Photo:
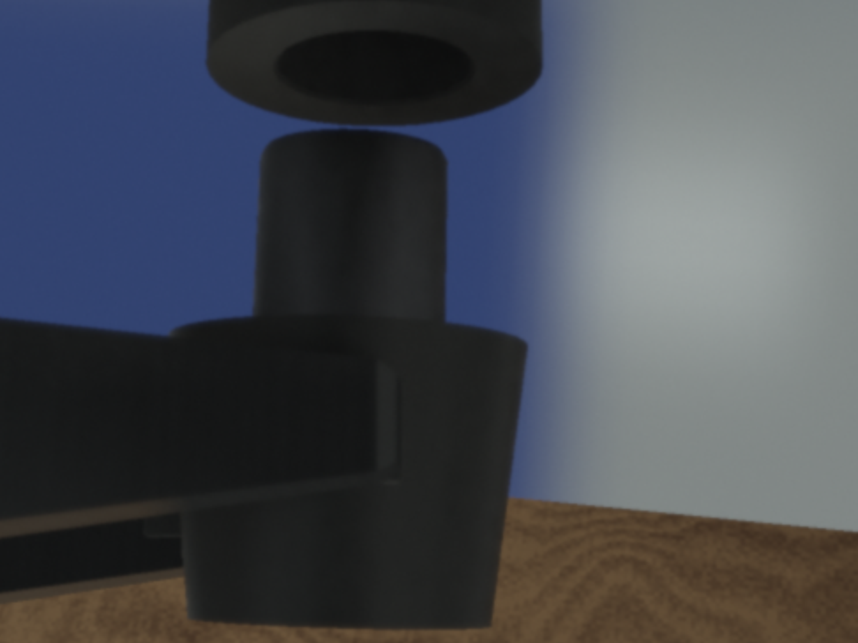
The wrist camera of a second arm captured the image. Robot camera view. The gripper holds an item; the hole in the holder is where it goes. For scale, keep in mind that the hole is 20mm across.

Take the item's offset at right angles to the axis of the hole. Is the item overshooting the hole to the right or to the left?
left
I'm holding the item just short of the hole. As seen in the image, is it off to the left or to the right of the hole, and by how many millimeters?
To the left, 2.0 mm
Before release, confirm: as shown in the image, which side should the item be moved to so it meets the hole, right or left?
Right
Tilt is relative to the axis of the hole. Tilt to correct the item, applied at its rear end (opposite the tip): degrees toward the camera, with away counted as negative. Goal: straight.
4°
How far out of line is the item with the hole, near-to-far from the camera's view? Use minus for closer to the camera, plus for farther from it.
+3.8 mm
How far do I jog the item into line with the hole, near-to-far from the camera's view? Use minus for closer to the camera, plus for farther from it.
-3.8 mm
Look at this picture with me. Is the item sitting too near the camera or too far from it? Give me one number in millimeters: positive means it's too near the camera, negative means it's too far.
-3.8 mm
